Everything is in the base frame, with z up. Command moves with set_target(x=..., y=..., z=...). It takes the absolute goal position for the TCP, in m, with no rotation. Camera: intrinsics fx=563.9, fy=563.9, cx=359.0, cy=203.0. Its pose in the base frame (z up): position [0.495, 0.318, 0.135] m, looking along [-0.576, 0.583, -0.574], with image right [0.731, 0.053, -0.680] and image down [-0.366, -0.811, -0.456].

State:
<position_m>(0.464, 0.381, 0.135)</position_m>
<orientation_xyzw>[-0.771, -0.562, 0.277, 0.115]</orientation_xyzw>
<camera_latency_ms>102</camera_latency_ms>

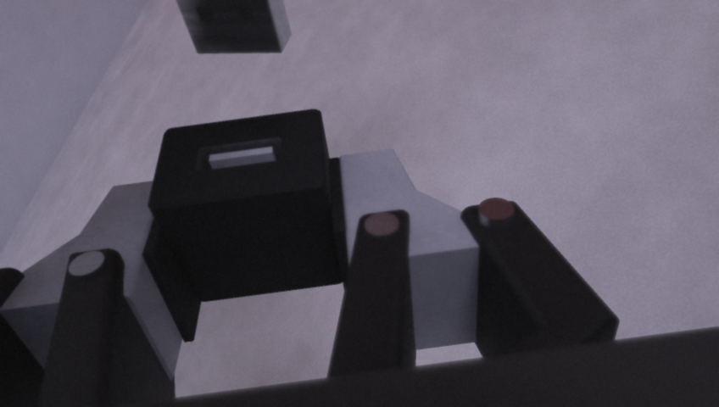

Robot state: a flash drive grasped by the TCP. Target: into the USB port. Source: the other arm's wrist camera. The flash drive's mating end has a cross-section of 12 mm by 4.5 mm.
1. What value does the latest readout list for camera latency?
102 ms
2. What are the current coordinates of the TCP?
(0.464, 0.381, 0.135)
